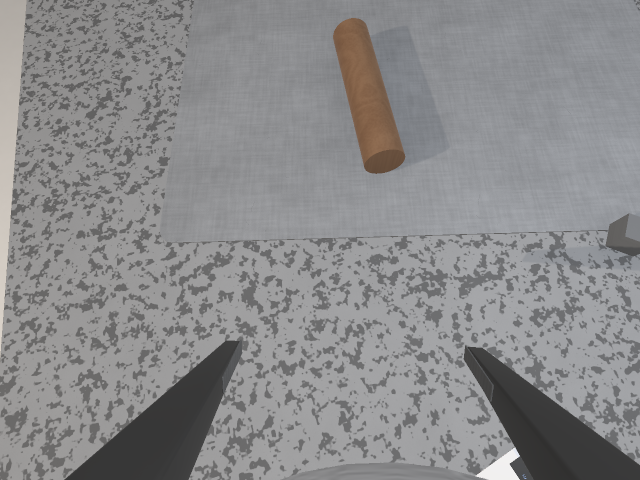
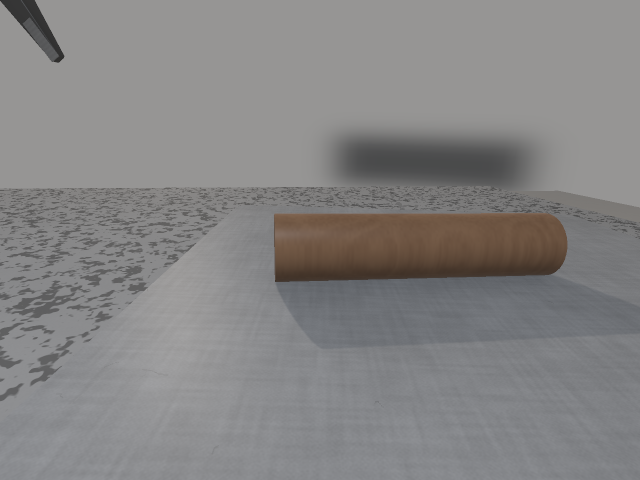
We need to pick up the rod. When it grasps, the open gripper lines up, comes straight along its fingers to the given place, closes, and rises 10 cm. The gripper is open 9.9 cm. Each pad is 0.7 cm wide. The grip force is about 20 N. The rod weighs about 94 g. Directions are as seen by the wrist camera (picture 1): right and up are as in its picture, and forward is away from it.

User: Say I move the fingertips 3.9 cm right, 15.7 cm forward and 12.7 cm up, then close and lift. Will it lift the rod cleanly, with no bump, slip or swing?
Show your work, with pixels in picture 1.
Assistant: Open fingertips: (324, 150) and (438, 151)
Their height above the table: 1.8 cm
Way in: clear.
The fingers overlap it by 2.1 cm from their tips.
Width at the pads: 3.7 cm
Once gripped, the pads press on it about 10° from head-on.
Weight: about 94 g
Center of mass: (366, 93)
The pads can hold that.
Answer: Yes

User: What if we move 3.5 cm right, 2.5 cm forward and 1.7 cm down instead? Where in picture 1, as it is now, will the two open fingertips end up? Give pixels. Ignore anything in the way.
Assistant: (319, 365) and (513, 370)
